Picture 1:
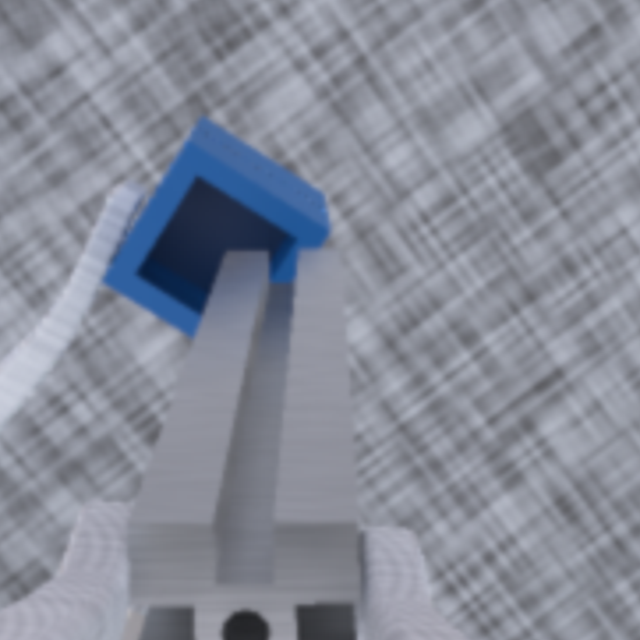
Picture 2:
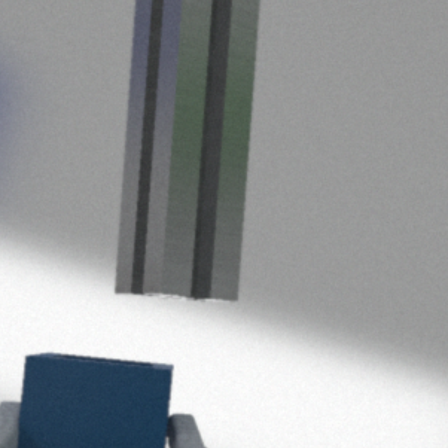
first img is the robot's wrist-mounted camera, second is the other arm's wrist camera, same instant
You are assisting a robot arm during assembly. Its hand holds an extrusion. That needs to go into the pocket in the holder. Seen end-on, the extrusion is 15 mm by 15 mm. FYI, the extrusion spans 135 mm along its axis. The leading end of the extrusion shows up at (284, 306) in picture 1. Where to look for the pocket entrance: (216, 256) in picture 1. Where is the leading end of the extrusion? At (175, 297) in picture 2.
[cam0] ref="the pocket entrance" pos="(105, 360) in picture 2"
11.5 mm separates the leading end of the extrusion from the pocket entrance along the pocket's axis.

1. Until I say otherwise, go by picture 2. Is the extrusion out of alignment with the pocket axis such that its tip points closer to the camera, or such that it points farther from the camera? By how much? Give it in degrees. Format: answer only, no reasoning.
closer, 0.1°
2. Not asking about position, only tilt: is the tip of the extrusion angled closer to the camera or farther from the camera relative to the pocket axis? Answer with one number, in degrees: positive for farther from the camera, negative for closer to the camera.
-0.1
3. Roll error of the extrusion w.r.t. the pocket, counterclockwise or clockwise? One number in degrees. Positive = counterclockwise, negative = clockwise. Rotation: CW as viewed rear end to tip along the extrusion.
33.6
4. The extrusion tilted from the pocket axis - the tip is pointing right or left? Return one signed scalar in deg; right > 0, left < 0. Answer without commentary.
1.5
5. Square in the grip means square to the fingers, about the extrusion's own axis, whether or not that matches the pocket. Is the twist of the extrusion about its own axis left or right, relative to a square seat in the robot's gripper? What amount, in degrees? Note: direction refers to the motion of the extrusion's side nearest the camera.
right, 6.8°
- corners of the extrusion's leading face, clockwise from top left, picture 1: (226, 251), (341, 249), (342, 362), (229, 363)
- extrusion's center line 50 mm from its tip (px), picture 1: (276, 380)
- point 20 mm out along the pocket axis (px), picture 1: (211, 279)
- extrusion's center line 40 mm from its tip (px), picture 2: (192, 58)
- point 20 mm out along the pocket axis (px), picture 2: (117, 240)
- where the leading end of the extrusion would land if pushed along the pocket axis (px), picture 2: (168, 366)
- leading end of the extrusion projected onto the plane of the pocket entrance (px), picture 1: (284, 292)
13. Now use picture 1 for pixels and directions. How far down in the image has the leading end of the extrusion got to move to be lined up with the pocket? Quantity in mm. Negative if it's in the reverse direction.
-5.0
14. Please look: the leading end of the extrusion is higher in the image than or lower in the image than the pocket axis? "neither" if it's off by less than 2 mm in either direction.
lower
